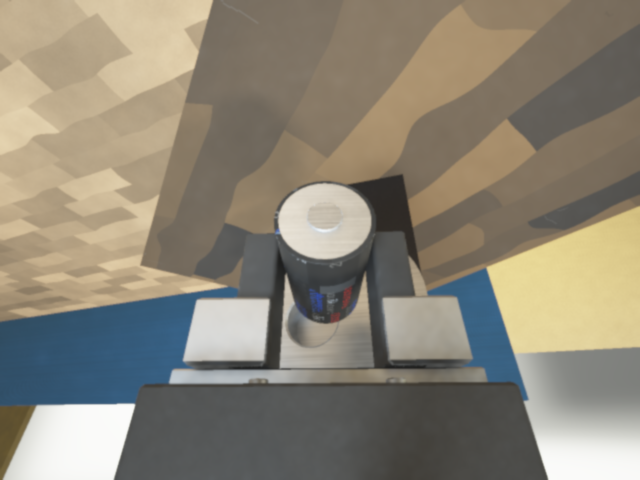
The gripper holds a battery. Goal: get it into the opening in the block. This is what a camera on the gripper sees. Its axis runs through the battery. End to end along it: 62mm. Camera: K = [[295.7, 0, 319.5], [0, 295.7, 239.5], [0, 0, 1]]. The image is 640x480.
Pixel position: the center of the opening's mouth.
(311, 318)
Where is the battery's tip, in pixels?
(325, 290)
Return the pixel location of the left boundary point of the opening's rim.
(286, 320)
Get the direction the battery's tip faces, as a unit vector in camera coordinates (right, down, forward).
[0.02, 0.53, 0.85]
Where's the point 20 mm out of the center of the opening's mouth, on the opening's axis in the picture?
(301, 308)
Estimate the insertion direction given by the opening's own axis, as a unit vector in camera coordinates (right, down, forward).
[0.28, 0.52, 0.81]
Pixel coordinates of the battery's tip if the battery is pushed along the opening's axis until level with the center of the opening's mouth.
(345, 318)
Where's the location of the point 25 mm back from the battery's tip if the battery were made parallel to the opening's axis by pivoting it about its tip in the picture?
(310, 268)
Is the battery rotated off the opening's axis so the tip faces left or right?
Left
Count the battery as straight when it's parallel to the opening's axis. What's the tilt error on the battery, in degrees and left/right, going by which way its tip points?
15° left
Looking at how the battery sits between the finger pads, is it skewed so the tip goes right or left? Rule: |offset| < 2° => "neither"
neither
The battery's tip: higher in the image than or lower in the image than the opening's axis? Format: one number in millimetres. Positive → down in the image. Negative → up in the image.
2.2
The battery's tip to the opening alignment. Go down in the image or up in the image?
Up
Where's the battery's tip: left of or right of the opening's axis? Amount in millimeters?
Right, 21.8 mm
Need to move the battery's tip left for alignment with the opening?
Yes
